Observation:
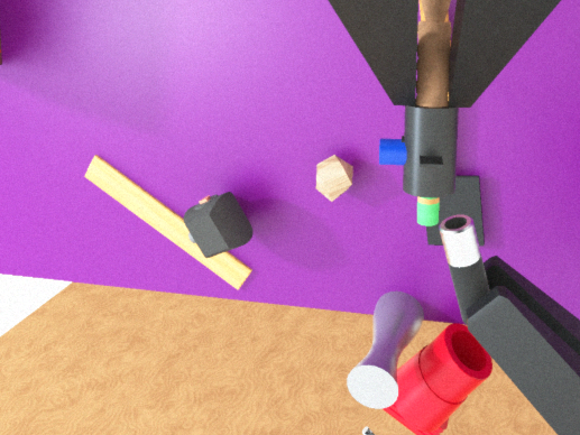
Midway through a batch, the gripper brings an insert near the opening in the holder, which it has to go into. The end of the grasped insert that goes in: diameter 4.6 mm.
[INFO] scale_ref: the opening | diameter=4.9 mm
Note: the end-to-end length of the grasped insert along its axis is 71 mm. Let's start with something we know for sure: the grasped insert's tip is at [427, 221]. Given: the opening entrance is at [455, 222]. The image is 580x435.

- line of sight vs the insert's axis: 68°
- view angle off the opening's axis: 60°
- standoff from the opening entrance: 0.8 mm
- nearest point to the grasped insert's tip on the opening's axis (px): [454, 219]
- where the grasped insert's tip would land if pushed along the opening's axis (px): [428, 225]
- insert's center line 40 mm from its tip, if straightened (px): [380, 42]
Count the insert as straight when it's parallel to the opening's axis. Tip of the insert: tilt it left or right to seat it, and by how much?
Right by 16°
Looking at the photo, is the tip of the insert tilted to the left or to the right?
To the left.
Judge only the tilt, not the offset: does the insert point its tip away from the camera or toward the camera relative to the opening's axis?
toward
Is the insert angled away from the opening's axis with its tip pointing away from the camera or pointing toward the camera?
toward
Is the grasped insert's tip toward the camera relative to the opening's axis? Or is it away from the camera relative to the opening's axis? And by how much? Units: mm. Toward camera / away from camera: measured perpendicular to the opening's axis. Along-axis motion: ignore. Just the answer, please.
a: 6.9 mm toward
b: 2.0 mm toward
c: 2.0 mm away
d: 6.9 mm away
c
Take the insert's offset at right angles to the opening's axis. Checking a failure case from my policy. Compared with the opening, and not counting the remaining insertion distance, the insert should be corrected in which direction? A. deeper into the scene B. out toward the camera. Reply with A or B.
B
